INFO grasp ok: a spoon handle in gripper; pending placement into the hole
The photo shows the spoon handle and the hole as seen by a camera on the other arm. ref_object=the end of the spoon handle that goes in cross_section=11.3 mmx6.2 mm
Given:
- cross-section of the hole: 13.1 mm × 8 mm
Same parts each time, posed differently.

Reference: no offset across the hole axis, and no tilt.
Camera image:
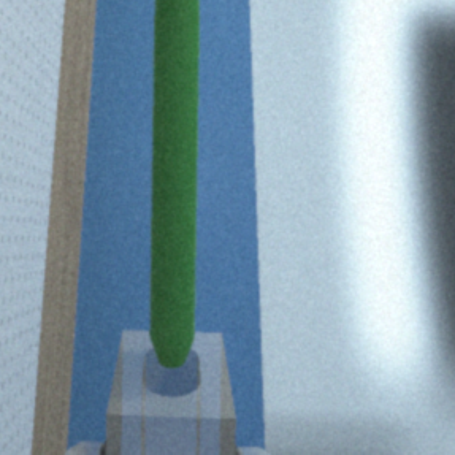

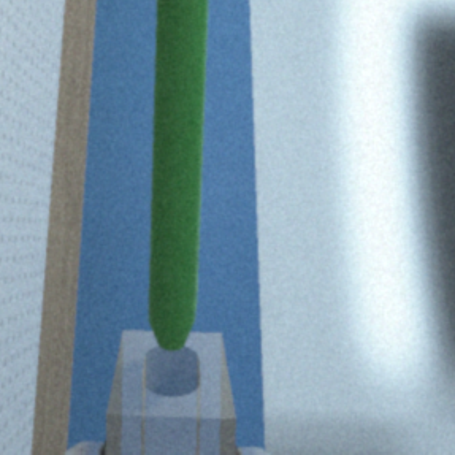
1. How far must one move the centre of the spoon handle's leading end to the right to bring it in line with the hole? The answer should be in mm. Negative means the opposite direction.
-0.1

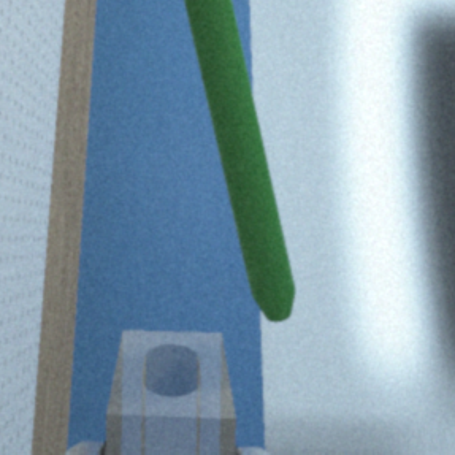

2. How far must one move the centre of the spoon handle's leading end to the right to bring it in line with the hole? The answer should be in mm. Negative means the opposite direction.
-14.7
